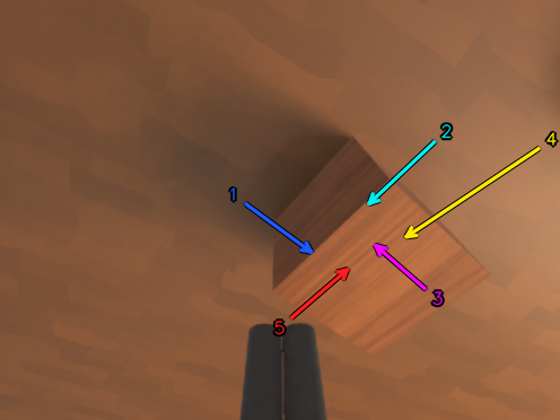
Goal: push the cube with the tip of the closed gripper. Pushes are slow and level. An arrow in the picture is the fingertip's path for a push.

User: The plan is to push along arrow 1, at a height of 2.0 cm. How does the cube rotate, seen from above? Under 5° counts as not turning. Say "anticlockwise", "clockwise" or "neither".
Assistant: anticlockwise
